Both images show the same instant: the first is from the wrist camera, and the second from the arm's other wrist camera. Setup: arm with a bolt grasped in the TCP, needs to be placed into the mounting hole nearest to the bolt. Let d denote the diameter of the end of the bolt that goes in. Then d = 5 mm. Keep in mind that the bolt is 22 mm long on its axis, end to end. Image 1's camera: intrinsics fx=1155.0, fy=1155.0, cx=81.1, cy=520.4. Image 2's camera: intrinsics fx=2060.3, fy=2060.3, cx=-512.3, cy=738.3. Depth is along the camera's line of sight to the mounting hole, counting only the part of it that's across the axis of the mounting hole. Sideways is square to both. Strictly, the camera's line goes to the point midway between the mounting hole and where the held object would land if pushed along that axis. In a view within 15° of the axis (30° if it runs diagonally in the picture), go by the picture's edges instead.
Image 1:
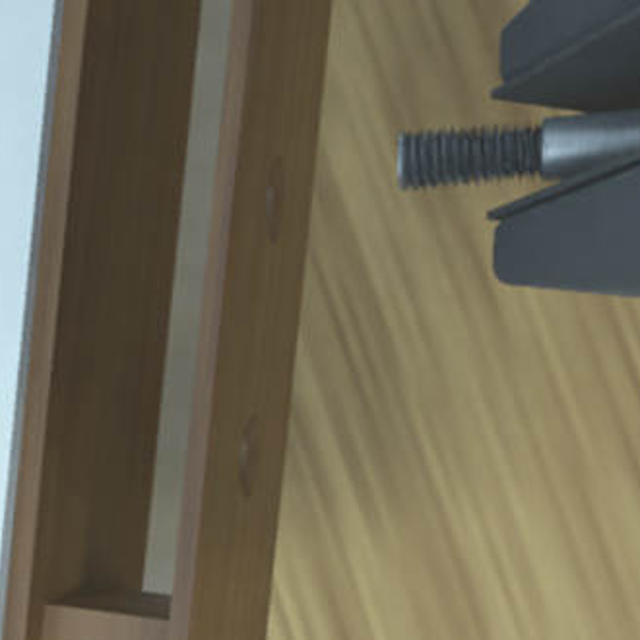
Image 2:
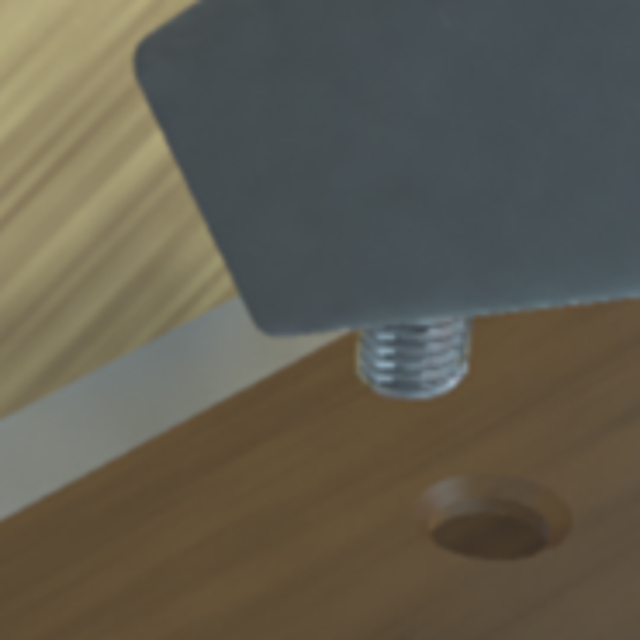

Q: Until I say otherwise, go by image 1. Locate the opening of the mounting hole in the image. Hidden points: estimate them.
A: (276, 199)
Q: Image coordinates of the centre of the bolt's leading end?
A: (400, 162)
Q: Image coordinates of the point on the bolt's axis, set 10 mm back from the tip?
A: (531, 151)
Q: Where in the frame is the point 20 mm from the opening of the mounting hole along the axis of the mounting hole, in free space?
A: (536, 201)
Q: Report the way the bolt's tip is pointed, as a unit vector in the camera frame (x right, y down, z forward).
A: [-0.93, -0.03, 0.37]
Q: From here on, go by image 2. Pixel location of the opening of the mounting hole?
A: (491, 515)
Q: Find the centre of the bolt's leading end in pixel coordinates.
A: (409, 369)
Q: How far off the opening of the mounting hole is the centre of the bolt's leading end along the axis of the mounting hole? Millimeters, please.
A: 9 mm
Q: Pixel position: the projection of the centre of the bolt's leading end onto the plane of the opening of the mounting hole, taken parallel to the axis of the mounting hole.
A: (390, 524)
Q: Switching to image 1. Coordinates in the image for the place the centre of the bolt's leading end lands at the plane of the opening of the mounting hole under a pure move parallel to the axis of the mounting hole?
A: (287, 162)
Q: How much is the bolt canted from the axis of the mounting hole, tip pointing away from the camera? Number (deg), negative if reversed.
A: 1
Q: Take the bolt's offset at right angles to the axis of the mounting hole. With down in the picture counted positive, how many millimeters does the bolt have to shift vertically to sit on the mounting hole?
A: 3 mm
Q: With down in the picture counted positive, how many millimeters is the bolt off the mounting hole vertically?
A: -3 mm
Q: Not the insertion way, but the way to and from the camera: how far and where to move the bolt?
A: 4 mm closer to the camera
